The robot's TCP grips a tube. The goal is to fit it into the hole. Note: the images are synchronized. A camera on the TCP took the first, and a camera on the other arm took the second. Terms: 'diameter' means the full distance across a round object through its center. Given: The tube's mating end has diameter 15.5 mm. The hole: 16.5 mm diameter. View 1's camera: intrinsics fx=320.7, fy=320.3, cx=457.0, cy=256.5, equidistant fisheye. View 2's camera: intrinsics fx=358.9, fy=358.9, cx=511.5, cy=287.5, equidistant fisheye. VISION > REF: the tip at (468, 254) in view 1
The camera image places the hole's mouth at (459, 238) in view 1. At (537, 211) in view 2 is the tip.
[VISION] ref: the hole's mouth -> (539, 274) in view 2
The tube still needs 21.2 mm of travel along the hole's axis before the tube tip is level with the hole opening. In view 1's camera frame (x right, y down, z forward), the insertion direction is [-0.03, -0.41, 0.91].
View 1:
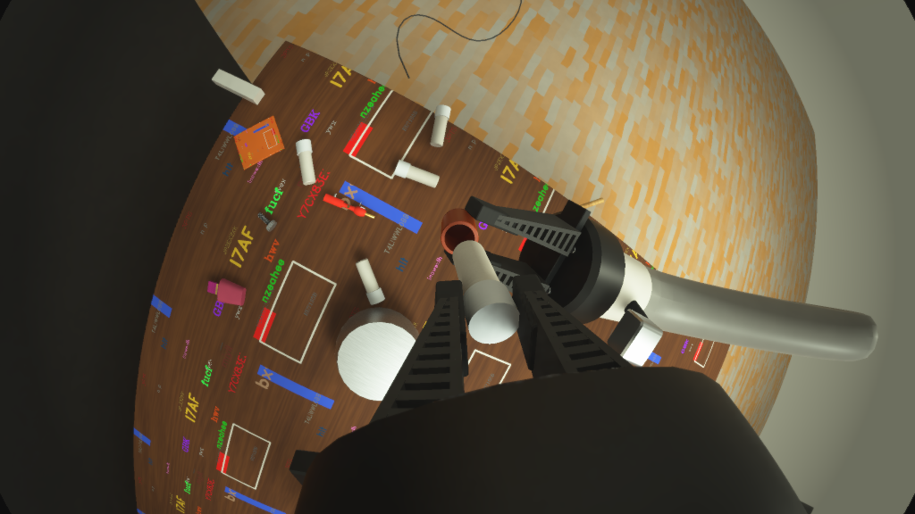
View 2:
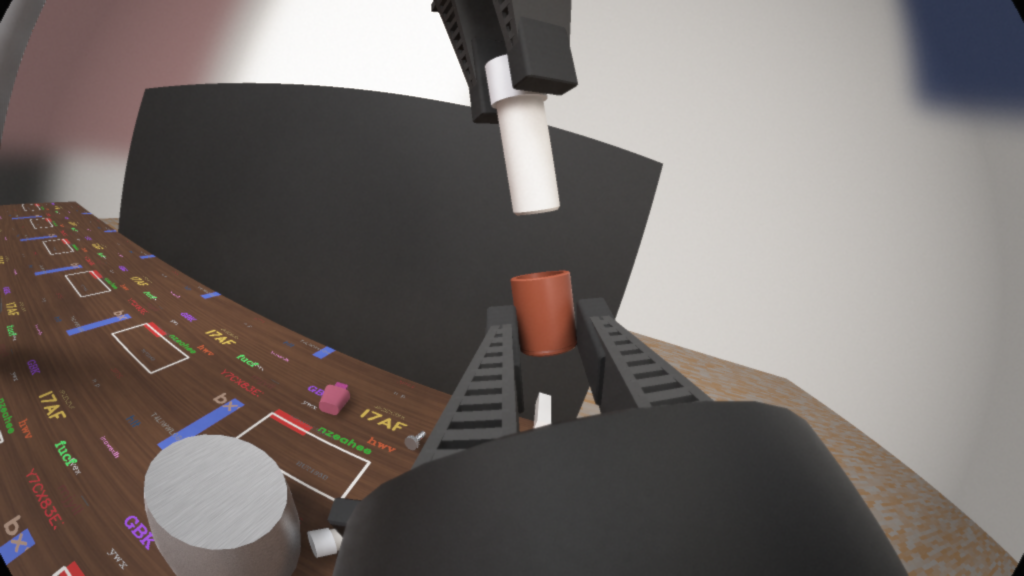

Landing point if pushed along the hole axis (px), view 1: (465, 238)
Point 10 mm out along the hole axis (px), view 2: (536, 245)
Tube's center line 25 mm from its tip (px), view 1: (479, 282)
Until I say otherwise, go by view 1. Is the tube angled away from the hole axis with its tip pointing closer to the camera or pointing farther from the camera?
Closer
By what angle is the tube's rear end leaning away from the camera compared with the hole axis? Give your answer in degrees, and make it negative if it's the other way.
6
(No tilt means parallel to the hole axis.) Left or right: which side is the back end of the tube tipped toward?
Right
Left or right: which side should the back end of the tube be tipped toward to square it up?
Left
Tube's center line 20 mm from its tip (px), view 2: (527, 152)
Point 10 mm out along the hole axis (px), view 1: (460, 245)
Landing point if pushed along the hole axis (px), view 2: (545, 275)
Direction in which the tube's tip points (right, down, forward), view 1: [-0.15, -0.48, 0.87]
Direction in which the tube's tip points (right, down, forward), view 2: [0.15, 0.95, 0.26]
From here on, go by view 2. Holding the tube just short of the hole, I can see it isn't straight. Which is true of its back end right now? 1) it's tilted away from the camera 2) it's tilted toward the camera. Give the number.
2
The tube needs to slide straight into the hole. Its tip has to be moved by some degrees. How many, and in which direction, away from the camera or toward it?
9 degrees, toward the camera.
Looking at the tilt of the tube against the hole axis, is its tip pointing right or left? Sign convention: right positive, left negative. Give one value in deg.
1
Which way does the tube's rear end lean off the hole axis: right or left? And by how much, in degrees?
1 degree left
